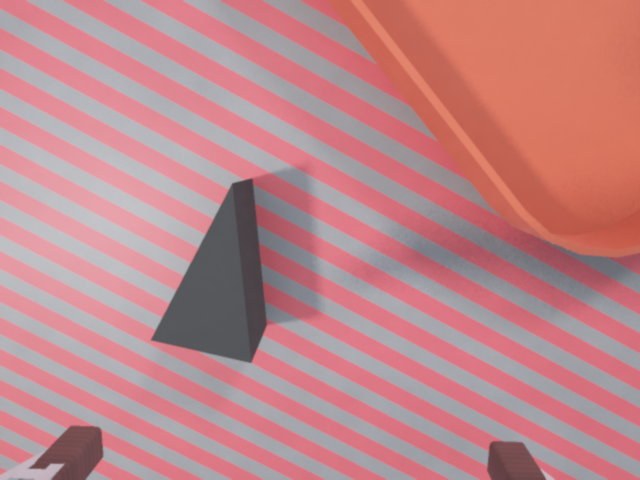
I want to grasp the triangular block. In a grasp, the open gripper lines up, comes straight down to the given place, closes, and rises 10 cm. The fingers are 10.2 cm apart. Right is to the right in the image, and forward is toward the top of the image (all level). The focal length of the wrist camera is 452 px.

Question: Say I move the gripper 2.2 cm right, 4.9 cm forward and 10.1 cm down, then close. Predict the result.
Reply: A finger hits the triangular block on the way in.
